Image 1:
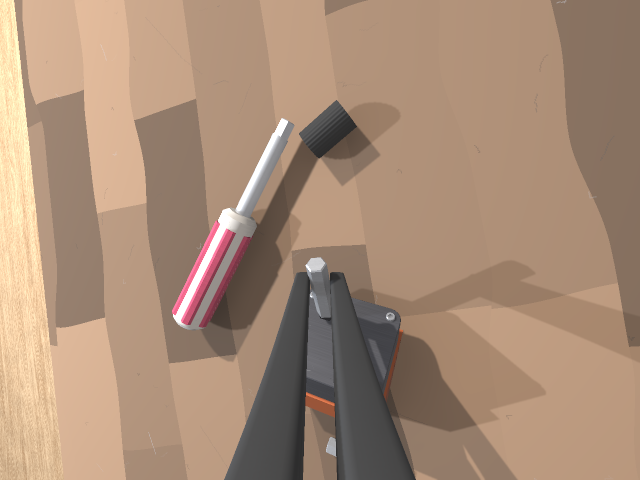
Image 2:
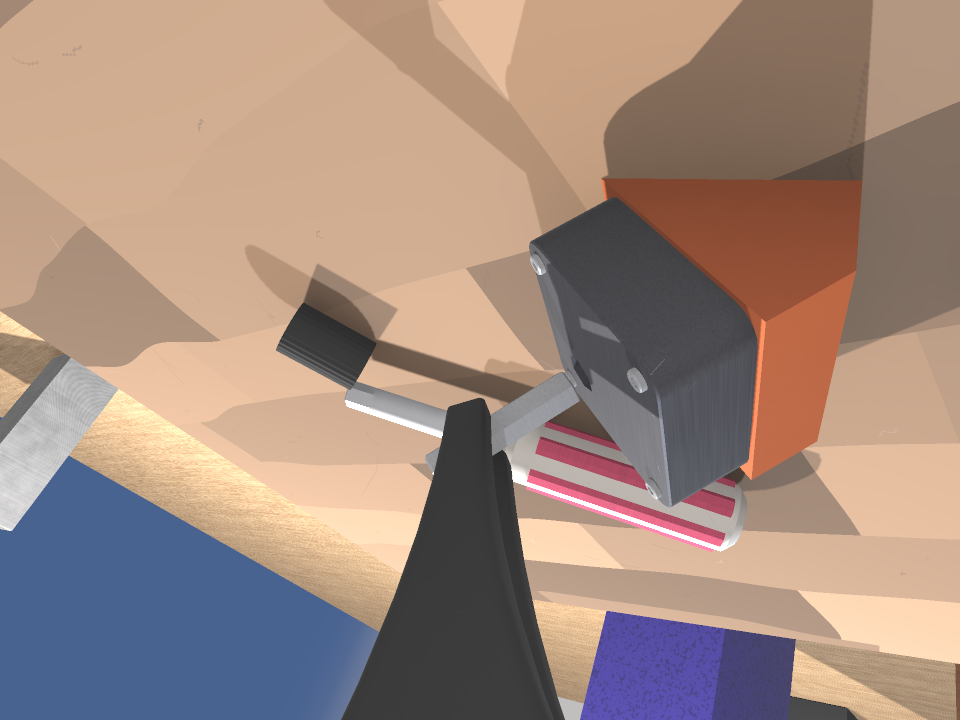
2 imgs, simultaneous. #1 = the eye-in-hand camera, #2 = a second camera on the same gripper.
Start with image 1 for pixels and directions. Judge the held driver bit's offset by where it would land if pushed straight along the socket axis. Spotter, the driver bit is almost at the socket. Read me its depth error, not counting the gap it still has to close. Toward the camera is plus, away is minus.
+1.4 mm

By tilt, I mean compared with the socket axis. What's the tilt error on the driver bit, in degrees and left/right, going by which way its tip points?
3° right

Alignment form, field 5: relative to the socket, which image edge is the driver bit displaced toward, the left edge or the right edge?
Left edge

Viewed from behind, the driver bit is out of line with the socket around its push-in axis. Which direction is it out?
Counterclockwise

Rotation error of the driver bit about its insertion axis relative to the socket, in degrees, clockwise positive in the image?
-22
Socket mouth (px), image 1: [327, 312]
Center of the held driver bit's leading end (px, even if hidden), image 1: [326, 311]
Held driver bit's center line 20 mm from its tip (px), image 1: [321, 288]
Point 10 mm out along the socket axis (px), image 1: [326, 301]
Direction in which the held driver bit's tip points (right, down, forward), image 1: [0.13, 0.68, 0.72]
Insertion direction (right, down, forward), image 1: [0.08, 0.69, 0.71]
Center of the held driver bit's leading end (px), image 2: [570, 385]
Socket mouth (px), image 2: [581, 373]
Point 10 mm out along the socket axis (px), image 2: [544, 393]
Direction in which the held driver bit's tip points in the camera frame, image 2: [0.85, -0.52, 0.07]
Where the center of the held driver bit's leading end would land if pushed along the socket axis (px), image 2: [584, 377]
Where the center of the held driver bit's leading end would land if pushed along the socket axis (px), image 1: [326, 315]

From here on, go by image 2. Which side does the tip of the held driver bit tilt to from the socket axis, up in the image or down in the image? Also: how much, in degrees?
3° up

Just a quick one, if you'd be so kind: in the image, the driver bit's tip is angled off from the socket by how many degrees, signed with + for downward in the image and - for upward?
-3°
